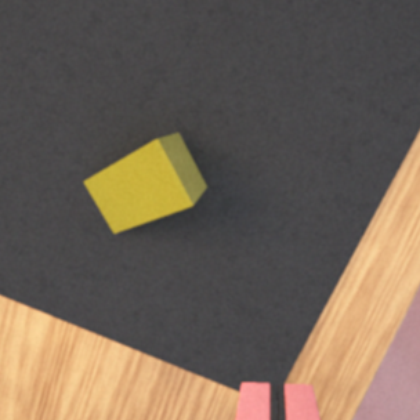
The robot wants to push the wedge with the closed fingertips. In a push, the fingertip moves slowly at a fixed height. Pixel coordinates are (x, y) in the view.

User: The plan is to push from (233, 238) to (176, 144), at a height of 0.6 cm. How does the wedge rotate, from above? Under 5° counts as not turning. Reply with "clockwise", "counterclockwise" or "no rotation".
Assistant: counterclockwise

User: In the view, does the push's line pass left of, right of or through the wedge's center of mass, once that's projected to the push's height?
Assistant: Right of it

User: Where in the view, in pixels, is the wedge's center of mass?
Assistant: (152, 181)

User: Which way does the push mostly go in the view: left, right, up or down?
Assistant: up
